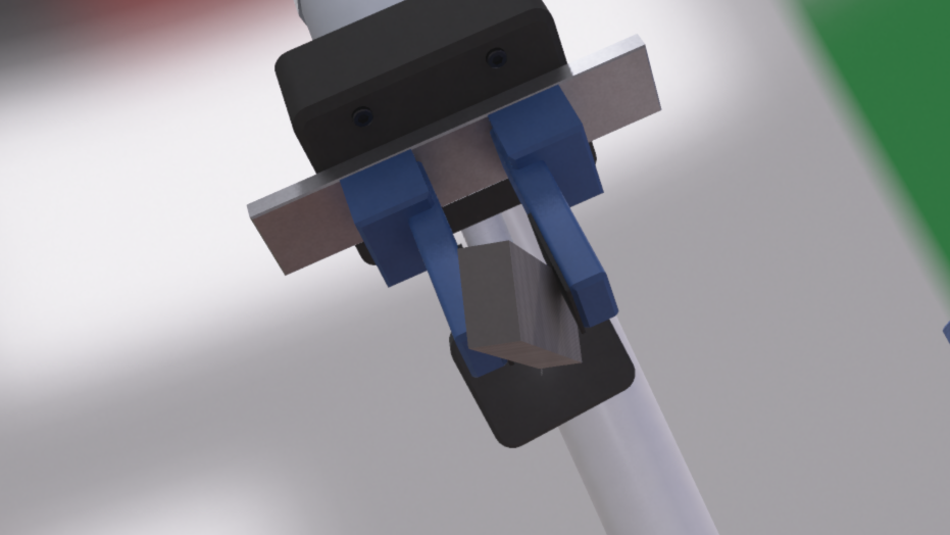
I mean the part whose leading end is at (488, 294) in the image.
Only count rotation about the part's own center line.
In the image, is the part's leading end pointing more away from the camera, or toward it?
toward
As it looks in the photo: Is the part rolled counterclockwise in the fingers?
no
